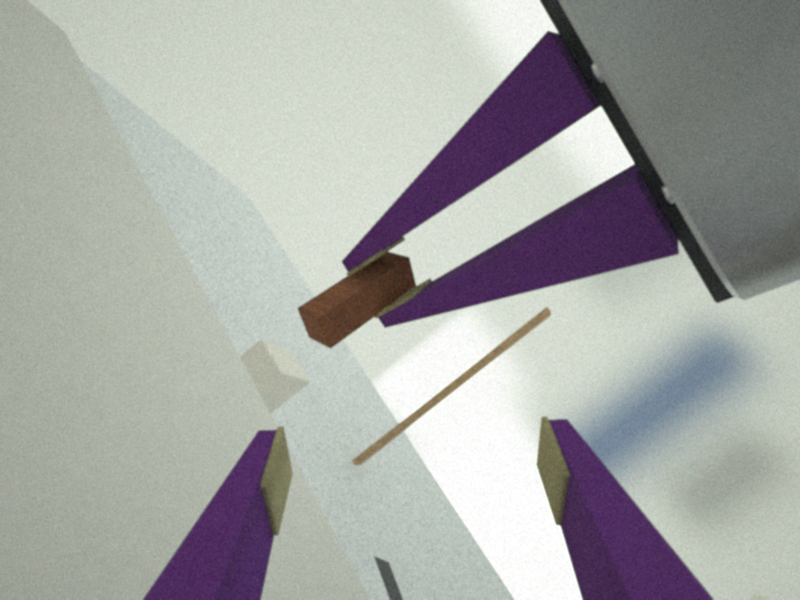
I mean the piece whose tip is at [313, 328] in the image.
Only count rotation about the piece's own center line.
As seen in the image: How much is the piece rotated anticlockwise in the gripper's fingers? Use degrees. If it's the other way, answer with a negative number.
-31
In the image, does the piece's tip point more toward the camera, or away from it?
Toward
